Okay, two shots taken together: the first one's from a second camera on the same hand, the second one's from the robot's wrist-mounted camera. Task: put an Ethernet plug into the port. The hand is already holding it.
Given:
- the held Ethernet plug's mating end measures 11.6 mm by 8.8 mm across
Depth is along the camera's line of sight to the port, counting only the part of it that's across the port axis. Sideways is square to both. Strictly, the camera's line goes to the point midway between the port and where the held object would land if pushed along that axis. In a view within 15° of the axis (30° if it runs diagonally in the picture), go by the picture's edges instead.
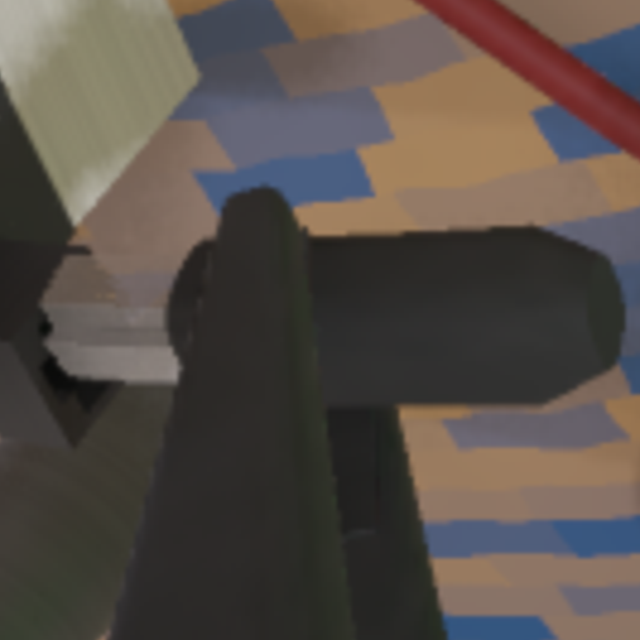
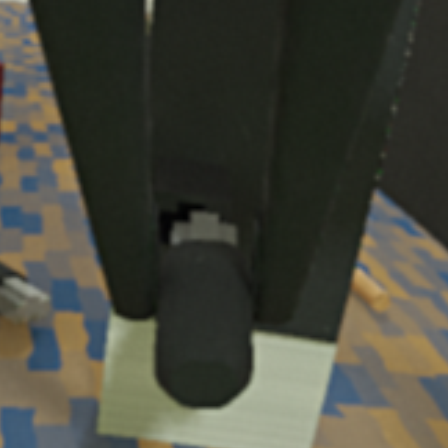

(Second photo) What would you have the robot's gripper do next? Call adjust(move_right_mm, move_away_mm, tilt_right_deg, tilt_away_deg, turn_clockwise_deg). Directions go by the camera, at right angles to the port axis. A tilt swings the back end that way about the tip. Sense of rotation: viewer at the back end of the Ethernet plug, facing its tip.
adjust(-3.1, -1.7, 1, -5, 7)
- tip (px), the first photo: (77, 317)
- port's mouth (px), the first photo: (81, 349)
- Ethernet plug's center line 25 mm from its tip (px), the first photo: (305, 321)
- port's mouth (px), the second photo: (187, 230)
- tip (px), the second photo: (204, 238)
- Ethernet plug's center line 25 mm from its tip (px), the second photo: (204, 297)
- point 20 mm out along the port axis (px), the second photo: (187, 265)
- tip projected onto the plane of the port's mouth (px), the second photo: (204, 238)
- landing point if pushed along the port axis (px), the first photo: (73, 317)
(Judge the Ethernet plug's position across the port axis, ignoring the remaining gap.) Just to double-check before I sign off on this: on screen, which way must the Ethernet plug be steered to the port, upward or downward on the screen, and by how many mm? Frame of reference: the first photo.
Downward, 3.1 mm
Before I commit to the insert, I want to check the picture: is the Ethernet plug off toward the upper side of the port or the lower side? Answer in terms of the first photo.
It's off toward the upper side in the picture.
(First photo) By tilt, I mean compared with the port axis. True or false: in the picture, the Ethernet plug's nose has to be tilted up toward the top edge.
True
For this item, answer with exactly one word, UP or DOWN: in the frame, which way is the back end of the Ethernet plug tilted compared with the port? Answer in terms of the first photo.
UP
